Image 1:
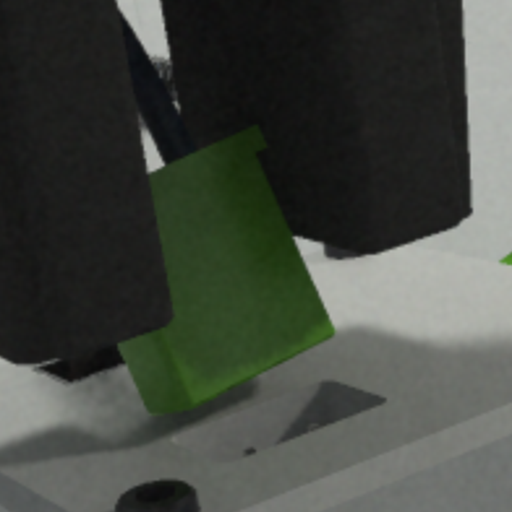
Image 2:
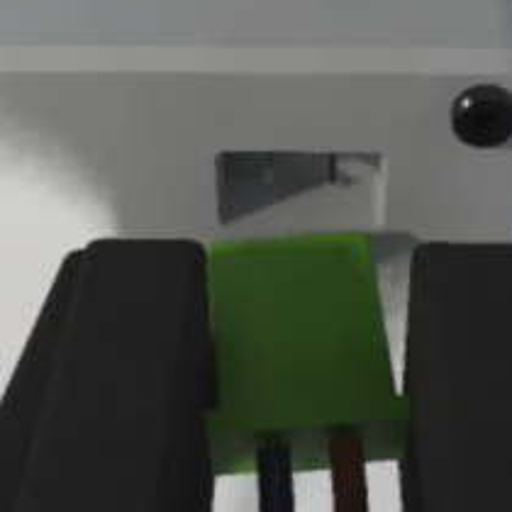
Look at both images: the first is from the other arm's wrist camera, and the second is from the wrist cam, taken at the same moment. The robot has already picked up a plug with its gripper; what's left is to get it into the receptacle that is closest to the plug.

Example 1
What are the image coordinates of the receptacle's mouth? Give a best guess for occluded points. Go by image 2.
[300, 190]
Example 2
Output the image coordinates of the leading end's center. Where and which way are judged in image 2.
[287, 258]
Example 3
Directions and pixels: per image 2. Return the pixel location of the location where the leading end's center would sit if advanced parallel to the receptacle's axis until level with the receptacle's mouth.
[288, 243]
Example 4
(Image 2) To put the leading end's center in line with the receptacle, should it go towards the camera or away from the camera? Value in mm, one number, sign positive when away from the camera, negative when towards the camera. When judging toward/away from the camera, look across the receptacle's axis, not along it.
-6.5
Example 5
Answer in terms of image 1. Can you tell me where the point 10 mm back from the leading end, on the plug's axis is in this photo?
[192, 264]
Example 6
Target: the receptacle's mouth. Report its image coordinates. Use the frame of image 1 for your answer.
[278, 419]
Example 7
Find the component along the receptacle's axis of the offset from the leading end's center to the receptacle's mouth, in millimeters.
2.0
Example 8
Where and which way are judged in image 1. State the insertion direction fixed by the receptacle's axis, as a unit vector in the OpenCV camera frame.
[0.20, 0.95, 0.25]
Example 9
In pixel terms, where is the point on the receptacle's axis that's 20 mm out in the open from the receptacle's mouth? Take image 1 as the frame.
[232, 174]
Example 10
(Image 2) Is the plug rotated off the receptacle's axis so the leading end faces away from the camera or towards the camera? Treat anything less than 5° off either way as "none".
Towards
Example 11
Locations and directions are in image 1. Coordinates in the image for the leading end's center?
[243, 375]
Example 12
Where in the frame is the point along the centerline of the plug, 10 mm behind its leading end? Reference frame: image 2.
[299, 356]
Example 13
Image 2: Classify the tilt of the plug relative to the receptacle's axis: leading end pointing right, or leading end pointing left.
Left
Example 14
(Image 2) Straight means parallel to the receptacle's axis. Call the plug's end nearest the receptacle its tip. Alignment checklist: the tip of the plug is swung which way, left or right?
left
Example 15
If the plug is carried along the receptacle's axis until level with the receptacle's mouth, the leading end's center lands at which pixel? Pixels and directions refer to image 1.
[247, 398]
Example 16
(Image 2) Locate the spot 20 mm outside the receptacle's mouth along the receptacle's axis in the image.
[297, 357]
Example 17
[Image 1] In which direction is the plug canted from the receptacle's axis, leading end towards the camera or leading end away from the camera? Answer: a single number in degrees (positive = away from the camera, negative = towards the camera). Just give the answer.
-11
